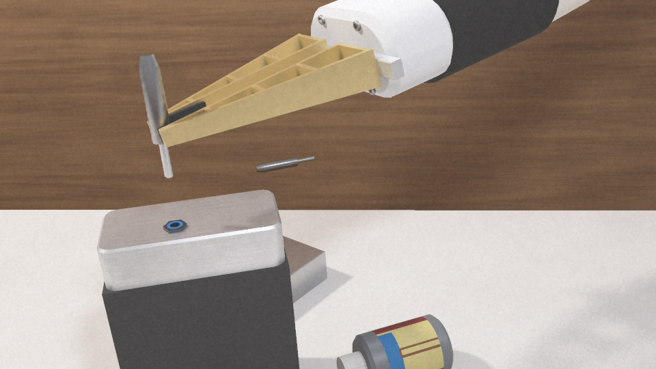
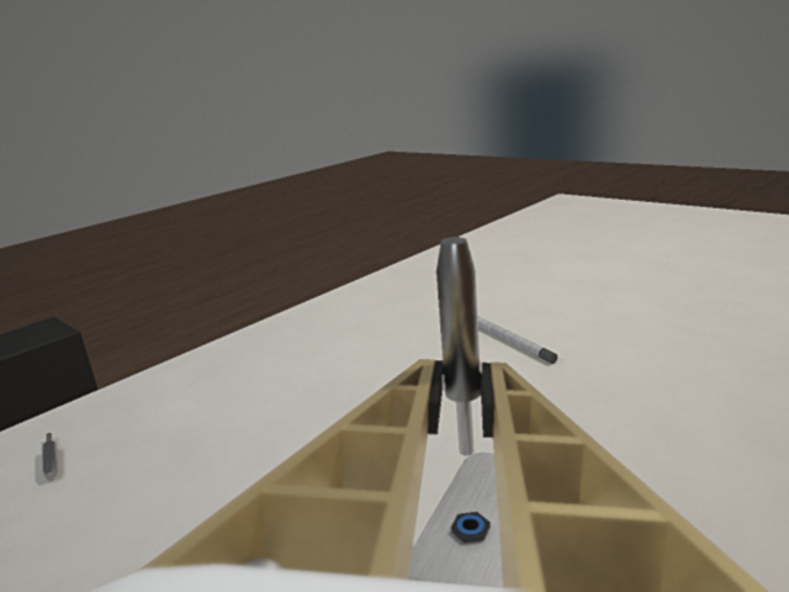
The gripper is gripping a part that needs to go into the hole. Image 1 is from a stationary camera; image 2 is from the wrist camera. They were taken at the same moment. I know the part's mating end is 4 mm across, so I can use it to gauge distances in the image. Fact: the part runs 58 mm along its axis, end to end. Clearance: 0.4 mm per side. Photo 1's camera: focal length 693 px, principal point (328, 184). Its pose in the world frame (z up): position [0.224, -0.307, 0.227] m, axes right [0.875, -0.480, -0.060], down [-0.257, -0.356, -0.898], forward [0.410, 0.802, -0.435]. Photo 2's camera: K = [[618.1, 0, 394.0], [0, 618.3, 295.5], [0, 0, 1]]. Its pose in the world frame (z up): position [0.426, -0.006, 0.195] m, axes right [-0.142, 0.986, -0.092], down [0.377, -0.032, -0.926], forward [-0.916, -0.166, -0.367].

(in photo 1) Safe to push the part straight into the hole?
Not yet. Shift the part 1.3 mm to the left. Then push it straight in.
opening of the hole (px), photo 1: (174, 224)
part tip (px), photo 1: (169, 176)
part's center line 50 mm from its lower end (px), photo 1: (149, 71)
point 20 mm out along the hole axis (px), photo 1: (168, 187)
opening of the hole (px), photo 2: (470, 524)
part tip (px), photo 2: (466, 452)
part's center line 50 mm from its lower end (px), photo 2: (455, 272)
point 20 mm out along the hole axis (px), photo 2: (467, 465)
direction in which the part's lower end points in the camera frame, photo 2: [0.09, 0.93, 0.36]
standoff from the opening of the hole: 24.9 mm
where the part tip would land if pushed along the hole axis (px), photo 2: (471, 528)
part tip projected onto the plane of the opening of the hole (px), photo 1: (177, 223)
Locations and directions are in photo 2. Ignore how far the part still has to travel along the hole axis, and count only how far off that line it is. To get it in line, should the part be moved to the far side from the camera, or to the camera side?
To the far side from the camera, 1.4 mm.
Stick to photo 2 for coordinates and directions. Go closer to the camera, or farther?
Farther.
